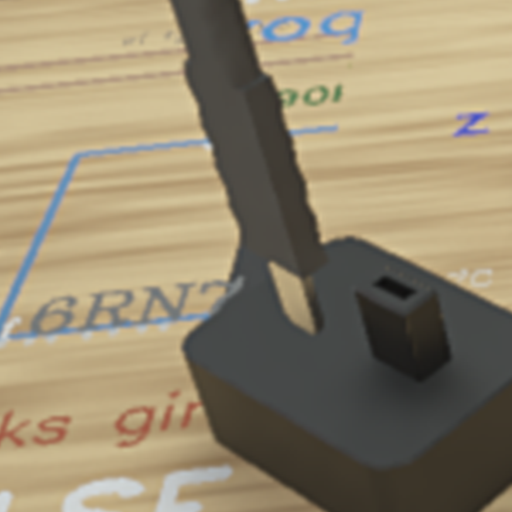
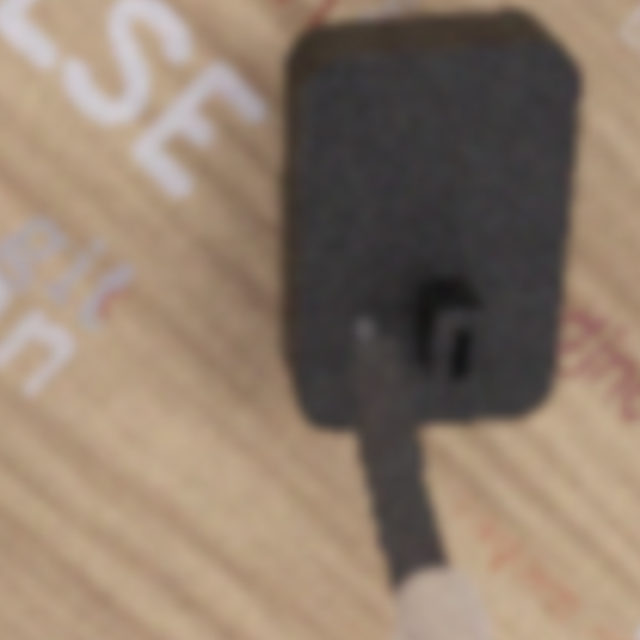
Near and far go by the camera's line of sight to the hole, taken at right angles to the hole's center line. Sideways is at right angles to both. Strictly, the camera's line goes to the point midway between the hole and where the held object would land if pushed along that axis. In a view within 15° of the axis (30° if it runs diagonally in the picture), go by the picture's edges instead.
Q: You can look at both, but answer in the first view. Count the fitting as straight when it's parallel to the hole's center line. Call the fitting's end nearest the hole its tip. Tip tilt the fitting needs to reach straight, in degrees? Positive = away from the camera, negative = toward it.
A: -4°
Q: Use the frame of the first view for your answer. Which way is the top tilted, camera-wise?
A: Toward the camera.
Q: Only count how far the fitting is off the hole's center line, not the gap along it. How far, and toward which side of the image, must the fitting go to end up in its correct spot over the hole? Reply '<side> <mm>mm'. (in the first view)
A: right 9.3mm
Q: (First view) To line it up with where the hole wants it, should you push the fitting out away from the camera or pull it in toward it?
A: Push out
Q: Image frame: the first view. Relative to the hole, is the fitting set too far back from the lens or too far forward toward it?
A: Too far forward toward the lens, 2.9 mm.
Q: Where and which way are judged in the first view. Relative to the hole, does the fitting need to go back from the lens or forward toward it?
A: Back from the lens, 2.9 mm.
